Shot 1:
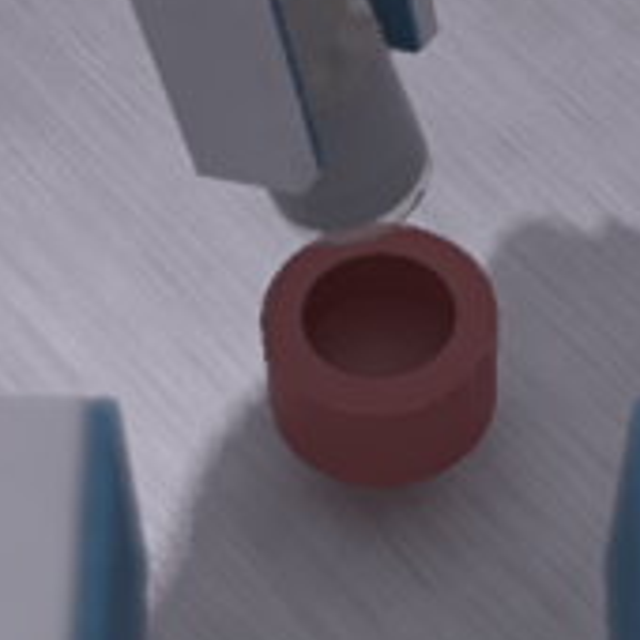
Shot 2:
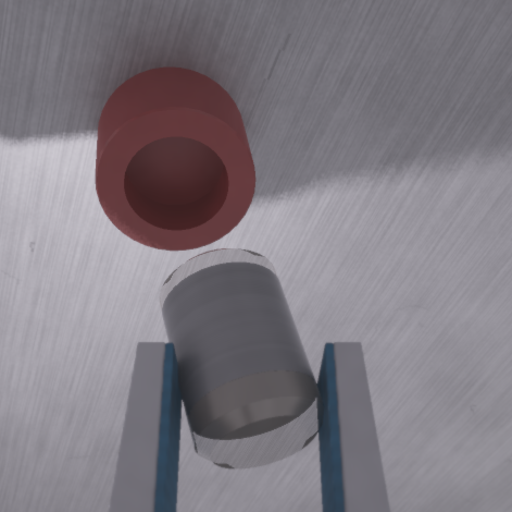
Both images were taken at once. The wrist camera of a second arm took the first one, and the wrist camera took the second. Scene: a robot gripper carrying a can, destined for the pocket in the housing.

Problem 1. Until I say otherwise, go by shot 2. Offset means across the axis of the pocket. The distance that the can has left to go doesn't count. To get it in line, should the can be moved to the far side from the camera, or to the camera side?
To the far side from the camera, 1.0 mm.
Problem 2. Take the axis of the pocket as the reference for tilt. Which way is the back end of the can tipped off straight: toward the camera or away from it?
The back end is tipped away from the camera.
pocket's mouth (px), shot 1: (378, 314)
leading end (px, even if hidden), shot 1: (357, 187)
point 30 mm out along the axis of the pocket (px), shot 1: (370, 181)
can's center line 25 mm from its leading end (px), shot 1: (298, 63)
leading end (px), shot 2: (216, 282)
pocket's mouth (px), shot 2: (176, 186)
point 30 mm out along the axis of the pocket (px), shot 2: (185, 272)
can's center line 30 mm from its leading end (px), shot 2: (259, 428)
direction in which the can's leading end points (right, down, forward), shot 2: [-0.25, -0.84, 0.48]
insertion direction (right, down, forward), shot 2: [-0.13, -0.73, 0.67]
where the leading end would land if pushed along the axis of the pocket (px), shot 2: (201, 179)
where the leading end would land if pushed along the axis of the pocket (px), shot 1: (367, 344)
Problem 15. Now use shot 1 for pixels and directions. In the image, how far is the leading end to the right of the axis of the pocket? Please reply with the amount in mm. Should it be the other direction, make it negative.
-1.8
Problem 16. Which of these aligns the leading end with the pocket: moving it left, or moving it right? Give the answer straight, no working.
right
